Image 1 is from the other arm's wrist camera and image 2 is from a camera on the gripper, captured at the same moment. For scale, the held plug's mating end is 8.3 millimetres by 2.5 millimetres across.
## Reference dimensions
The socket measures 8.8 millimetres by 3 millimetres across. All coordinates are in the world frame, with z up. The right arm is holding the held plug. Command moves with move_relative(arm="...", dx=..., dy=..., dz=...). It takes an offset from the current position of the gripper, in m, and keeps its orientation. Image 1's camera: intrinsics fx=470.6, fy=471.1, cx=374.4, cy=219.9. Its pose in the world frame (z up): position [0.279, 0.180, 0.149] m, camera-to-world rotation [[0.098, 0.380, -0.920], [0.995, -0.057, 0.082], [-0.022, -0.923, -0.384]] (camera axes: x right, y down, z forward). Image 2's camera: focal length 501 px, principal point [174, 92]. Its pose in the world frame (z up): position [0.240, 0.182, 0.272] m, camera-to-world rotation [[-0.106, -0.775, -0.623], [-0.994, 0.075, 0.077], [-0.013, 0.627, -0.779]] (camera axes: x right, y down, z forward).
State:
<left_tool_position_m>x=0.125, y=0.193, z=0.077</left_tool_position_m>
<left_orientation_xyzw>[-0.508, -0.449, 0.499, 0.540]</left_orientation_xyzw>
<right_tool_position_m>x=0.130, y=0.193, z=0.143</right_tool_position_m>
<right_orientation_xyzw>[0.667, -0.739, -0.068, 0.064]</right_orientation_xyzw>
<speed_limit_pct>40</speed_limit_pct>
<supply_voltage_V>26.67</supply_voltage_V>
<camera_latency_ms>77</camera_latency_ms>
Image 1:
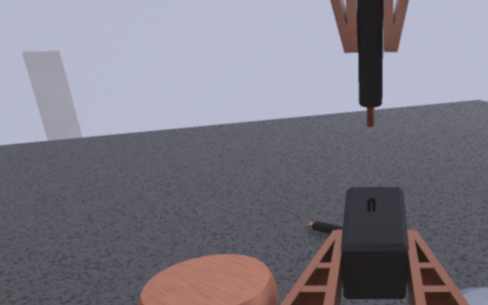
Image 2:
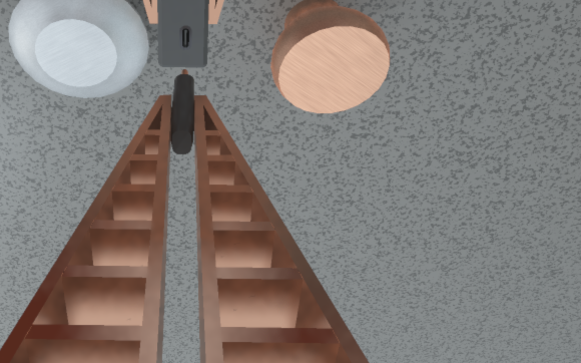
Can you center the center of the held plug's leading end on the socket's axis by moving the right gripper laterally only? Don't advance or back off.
move_relative(arm="right", dx=0.006, dy=0.000, dz=-0.001)

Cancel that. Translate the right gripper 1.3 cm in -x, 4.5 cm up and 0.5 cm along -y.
move_relative(arm="right", dx=-0.013, dy=-0.005, dz=0.045)
